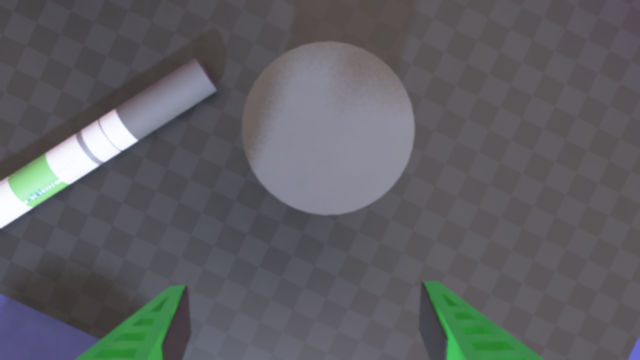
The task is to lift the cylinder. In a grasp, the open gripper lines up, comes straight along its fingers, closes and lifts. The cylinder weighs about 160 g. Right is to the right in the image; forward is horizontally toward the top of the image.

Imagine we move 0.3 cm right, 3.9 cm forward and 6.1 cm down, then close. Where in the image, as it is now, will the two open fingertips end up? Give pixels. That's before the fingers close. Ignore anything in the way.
(228, 163) and (395, 161)

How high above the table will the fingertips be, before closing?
3.9 cm

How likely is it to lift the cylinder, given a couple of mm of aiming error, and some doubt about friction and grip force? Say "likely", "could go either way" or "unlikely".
likely

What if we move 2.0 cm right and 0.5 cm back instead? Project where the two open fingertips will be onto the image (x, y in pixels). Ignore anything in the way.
(262, 327) and (490, 323)

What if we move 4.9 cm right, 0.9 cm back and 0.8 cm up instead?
(371, 351) and (608, 346)

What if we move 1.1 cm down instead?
(197, 300) and (412, 296)

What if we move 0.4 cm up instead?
(186, 313) and (422, 309)
